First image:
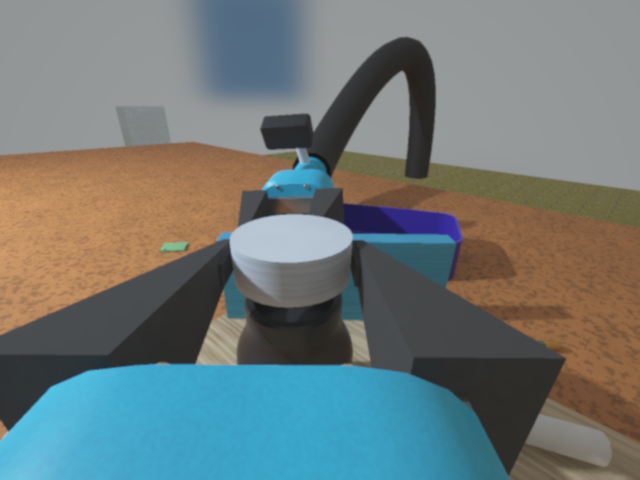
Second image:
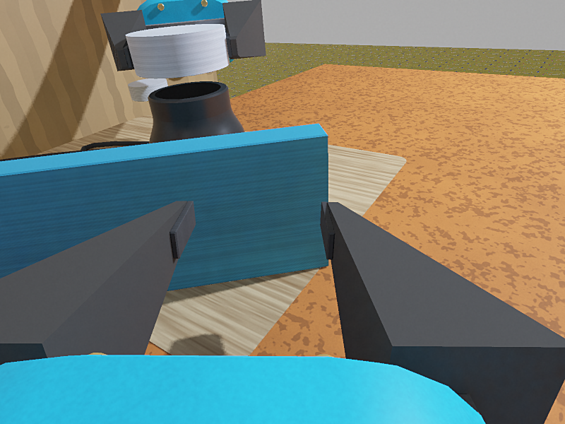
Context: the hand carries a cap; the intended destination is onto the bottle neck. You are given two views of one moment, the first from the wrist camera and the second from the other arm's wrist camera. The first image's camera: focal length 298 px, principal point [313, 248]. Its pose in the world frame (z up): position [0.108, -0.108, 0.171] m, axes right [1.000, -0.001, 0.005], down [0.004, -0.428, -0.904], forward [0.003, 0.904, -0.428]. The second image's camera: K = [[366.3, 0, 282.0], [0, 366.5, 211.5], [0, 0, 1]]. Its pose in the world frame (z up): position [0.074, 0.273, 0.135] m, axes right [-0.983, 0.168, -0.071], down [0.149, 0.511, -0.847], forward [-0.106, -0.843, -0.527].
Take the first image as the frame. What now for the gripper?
It's lined up and straight, so guide it straight on.
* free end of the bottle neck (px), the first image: [293, 296]
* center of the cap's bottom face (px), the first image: [293, 273]
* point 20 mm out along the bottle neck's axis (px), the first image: [292, 262]
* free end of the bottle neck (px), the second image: [188, 90]
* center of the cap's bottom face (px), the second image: [183, 68]
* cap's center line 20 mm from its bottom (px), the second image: [176, 32]
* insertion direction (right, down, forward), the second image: [0.07, 0.85, 0.53]
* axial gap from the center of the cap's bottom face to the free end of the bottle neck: 13.7 mm
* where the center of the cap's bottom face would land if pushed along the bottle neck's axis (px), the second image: [188, 90]
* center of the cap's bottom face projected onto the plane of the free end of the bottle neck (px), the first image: [293, 295]
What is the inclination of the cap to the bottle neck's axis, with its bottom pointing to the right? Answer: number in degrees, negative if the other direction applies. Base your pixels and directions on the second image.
0
